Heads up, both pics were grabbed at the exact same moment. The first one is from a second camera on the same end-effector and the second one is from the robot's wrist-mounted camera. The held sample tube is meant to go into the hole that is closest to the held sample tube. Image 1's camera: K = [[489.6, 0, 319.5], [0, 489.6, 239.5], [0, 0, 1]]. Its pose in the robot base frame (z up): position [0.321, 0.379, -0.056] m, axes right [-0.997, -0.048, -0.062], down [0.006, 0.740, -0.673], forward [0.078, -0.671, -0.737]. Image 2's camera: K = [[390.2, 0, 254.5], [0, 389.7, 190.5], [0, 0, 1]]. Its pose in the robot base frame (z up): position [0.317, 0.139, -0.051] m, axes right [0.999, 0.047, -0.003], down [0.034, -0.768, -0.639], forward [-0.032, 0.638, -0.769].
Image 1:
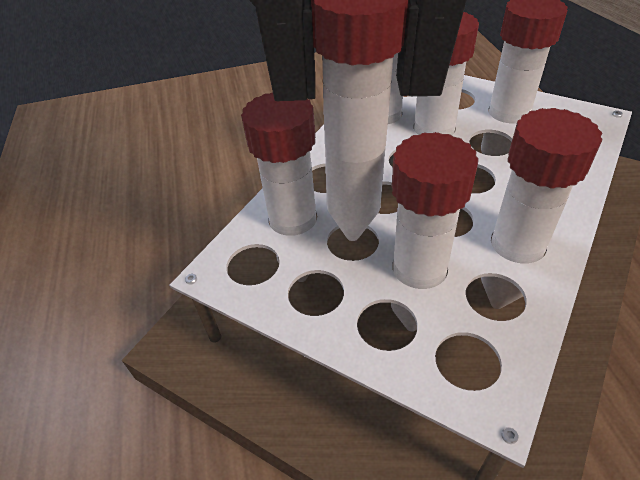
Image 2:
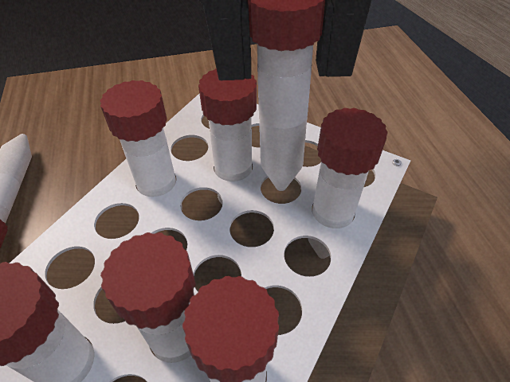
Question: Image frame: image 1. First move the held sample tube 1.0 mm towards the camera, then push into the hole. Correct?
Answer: Yes. It's already straight, so go ahead.
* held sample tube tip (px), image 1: x=352, y=236
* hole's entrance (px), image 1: x=352, y=240
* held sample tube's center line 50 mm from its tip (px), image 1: x=355, y=122
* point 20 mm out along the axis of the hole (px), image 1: x=352, y=201
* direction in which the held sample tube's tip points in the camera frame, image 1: [0.03, 0.66, 0.75]
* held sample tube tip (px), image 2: x=281, y=187
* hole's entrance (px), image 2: x=280, y=187
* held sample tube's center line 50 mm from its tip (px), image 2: x=283, y=97
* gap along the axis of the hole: 1.4 mm
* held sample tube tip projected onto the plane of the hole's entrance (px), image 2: x=281, y=189
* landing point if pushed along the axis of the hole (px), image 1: x=352, y=238
